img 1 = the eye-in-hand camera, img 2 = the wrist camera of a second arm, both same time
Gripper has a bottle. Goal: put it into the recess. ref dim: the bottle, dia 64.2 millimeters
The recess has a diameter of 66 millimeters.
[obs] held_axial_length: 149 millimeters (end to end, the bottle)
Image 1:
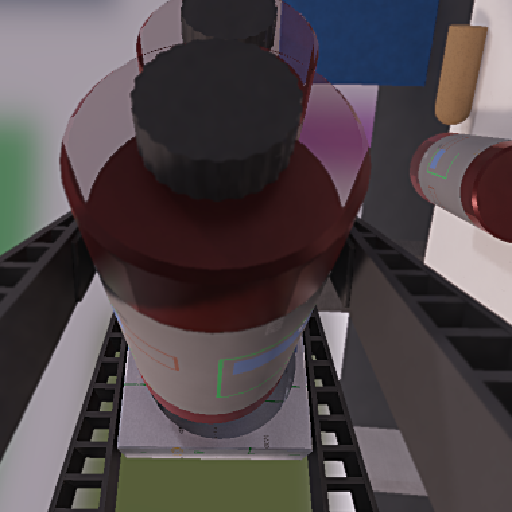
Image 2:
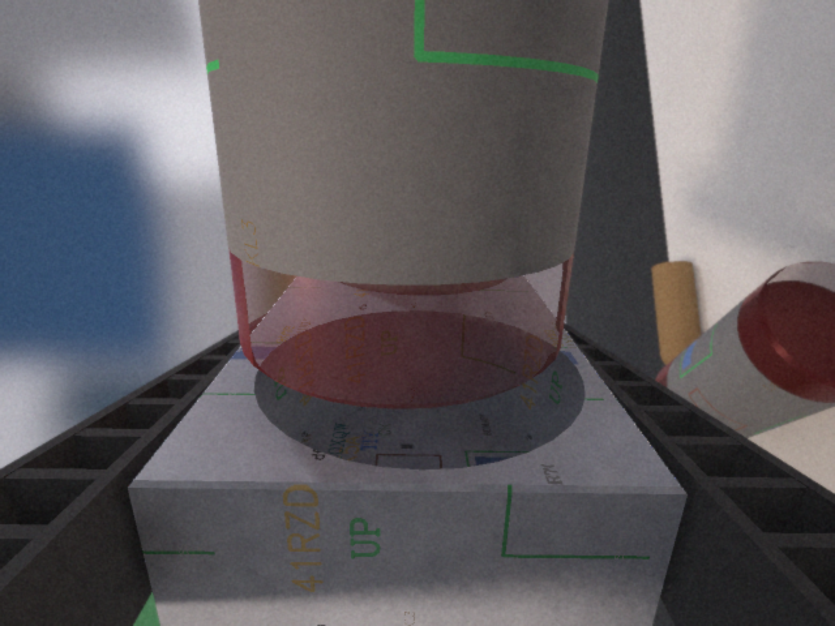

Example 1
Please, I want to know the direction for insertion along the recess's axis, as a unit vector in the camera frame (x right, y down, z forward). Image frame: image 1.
[-0.02, 0.57, 0.82]
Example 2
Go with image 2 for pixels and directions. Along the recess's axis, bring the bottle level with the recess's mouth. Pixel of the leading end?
(402, 358)
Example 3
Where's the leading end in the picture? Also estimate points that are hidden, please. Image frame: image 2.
(402, 331)
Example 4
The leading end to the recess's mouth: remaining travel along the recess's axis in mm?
6 mm
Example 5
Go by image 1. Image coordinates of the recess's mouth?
(220, 355)
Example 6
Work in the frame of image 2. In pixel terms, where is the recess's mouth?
(419, 366)
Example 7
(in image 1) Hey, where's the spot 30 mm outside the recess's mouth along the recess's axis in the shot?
(221, 333)
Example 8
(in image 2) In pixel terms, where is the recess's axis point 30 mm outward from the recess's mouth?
(423, 222)
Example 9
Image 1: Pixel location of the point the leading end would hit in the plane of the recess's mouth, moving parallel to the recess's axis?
(211, 348)
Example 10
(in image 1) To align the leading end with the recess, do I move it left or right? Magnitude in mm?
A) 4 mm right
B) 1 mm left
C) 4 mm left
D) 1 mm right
A
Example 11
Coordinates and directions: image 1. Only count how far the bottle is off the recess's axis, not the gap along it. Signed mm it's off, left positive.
4 mm
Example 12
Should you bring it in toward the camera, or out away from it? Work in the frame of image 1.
In toward the camera
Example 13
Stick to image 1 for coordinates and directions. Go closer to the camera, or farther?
Closer.
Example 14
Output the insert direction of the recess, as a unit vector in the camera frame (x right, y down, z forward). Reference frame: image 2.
[-0.02, 0.93, 0.36]
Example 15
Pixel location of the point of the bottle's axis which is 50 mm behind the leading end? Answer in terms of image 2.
(404, 67)
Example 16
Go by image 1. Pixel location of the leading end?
(211, 343)
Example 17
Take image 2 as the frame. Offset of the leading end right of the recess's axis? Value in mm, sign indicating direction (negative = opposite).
-4
